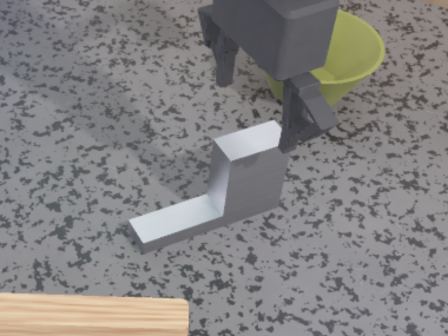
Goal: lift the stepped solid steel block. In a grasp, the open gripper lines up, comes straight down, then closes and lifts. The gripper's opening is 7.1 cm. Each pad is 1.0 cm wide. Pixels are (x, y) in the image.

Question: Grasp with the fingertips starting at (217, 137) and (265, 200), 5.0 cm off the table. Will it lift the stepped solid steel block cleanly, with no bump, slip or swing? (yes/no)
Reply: yes
